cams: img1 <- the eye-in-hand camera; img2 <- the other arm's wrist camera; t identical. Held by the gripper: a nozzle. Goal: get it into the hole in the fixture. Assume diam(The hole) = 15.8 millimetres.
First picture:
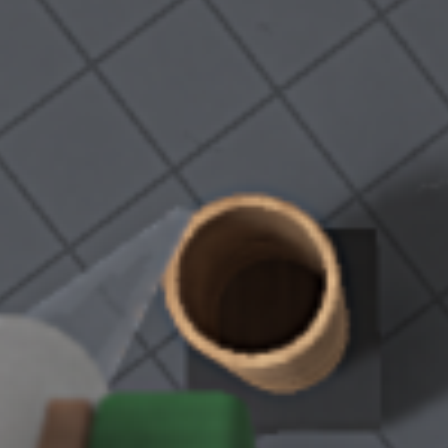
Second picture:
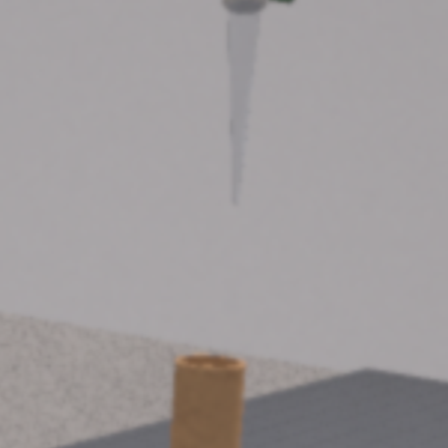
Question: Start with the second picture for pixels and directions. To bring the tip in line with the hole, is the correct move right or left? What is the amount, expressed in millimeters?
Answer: 4 mm left

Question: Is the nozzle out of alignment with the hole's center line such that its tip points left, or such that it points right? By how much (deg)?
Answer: 1° right

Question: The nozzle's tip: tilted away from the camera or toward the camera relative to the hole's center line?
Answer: Toward
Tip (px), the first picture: (182, 216)
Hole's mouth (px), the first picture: (251, 280)
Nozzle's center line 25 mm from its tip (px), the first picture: (117, 291)
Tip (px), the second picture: (235, 203)
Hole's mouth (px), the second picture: (210, 360)
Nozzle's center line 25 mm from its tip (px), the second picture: (239, 107)
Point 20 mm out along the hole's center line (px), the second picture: (215, 283)
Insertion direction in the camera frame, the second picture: [-0.03, 0.97, 0.23]
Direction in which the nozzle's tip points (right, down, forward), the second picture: [-0.07, 0.99, -0.12]
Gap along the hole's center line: 40 mm
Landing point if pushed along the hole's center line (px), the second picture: (224, 361)
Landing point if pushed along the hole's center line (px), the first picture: (220, 265)

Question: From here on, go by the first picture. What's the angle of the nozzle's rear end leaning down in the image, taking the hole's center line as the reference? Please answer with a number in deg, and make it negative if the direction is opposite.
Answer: 20

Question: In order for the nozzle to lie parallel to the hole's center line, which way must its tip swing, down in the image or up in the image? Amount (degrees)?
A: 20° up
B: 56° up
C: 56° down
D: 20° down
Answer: D

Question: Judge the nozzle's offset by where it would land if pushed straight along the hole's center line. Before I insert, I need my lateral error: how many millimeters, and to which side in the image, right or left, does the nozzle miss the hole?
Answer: 3 mm, left

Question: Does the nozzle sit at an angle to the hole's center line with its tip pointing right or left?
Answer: Right
